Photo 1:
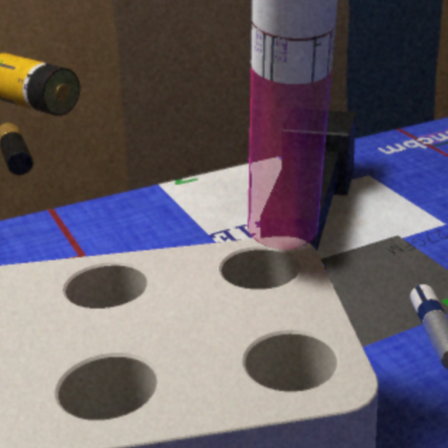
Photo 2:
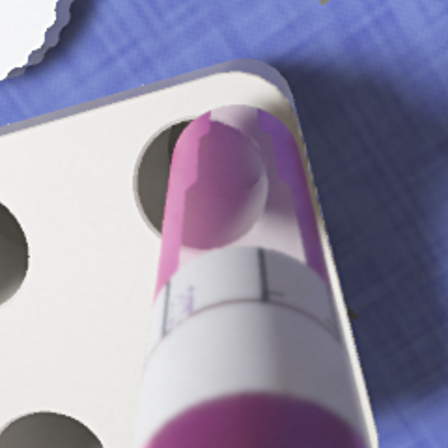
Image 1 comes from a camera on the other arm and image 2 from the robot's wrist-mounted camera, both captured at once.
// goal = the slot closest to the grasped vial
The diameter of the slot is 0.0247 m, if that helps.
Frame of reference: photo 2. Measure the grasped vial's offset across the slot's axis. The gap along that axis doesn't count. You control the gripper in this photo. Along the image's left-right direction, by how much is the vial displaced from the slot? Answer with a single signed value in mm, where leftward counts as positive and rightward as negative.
-7.1 mm
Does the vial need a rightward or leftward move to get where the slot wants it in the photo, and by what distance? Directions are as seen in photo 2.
Leftward, 7.1 mm
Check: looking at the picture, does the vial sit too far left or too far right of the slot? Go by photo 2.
Too far right
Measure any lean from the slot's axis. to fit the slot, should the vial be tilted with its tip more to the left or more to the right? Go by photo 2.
right
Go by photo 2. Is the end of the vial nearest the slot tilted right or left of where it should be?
left
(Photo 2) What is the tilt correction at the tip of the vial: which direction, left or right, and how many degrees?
Right, 3°
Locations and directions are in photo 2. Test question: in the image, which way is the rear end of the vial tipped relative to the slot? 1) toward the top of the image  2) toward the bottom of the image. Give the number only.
2
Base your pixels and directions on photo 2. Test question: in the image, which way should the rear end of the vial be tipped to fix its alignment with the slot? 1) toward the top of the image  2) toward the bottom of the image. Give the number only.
1
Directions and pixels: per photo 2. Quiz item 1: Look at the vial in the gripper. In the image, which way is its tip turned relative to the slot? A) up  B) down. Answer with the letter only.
A
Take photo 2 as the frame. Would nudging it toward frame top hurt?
Yes
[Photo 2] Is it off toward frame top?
Yes
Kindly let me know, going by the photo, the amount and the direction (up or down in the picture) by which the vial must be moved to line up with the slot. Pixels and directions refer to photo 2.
Down, 5.2 mm
